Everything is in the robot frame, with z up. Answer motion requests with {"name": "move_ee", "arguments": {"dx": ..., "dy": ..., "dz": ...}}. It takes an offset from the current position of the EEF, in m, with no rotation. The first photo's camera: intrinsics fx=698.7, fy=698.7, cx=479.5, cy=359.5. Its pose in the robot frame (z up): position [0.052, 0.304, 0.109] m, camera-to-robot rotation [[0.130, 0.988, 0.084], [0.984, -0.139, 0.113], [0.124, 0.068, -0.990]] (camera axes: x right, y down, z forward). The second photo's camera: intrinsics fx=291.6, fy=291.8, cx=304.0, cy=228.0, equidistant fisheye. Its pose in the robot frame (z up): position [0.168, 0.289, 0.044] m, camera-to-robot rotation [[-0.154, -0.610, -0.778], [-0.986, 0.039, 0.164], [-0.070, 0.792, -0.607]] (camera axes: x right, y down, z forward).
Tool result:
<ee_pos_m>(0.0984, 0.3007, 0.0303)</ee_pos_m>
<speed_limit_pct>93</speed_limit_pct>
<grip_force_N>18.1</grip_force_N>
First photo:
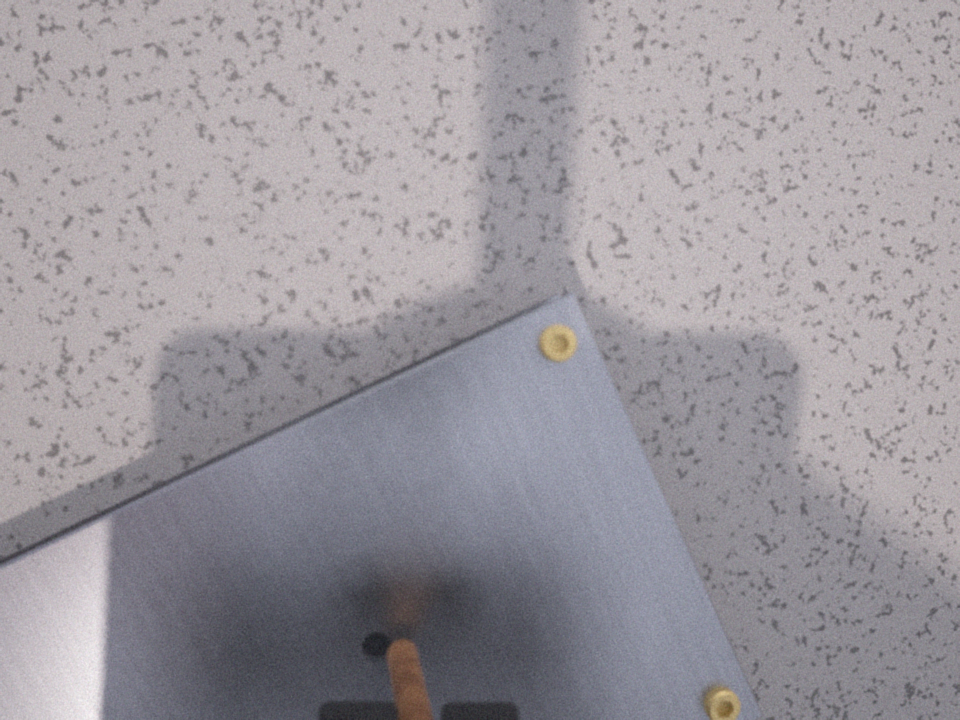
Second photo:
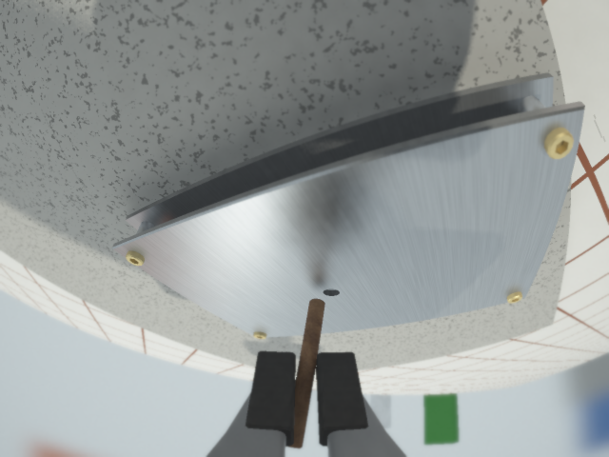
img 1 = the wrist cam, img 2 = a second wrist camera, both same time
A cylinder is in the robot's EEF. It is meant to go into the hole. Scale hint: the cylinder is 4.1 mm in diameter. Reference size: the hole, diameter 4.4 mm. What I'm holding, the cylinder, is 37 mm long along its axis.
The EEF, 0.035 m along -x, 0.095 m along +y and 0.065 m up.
{"name": "move_ee", "arguments": {"dx": -0.0350, "dy": 0.0950, "dz": 0.0650}}
